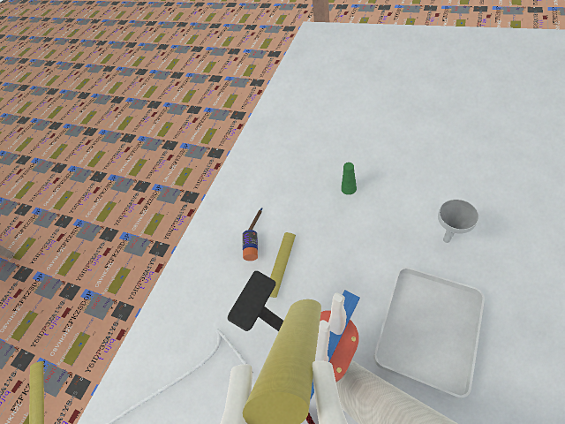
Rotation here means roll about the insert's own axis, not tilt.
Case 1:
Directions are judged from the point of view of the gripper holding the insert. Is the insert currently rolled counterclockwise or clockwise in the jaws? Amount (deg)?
counterclockwise, 9°
